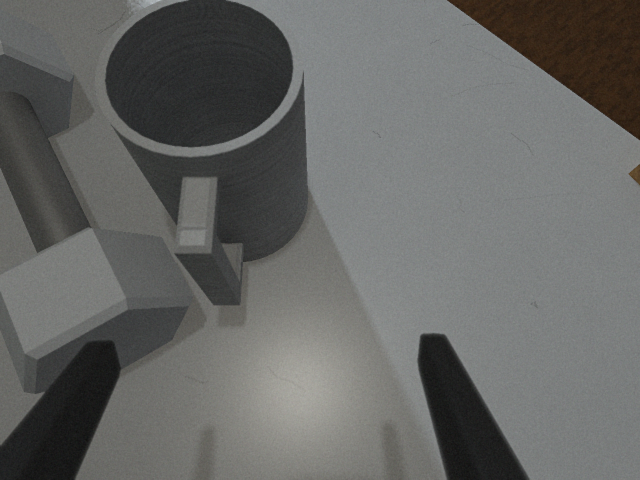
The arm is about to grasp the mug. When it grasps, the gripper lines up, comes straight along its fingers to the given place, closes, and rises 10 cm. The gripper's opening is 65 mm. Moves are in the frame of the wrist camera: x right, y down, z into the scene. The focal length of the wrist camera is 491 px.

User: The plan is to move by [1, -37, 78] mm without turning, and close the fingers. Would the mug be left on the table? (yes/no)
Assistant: yes

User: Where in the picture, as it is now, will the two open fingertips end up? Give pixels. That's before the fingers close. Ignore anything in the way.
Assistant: [206, 206] and [380, 203]

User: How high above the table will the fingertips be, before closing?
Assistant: 69 mm

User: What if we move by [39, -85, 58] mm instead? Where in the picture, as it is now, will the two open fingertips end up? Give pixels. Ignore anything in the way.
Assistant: [307, 60] and [501, 57]

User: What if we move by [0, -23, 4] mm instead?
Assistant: [124, 246] and [415, 241]
